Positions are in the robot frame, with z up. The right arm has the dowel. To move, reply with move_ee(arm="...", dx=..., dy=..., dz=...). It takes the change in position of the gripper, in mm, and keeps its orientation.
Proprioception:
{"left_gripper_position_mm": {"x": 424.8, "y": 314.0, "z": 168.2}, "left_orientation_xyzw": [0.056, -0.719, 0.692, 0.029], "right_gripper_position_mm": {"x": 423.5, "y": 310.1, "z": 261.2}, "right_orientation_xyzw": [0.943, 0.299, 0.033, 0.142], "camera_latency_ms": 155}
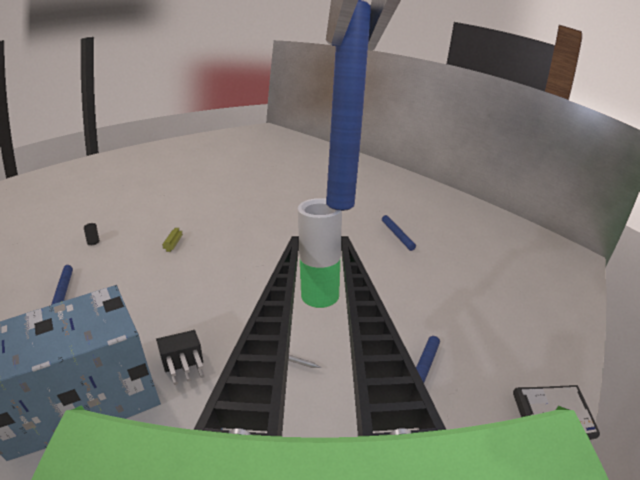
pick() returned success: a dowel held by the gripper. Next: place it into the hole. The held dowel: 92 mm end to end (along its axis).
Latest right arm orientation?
[0.943, 0.299, 0.033, 0.142]
